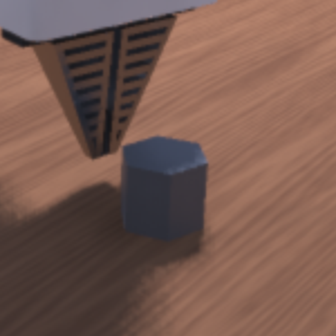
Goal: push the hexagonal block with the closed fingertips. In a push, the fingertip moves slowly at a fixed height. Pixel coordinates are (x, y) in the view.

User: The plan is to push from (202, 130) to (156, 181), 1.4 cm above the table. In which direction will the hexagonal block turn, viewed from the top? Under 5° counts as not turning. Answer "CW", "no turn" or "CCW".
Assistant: CCW
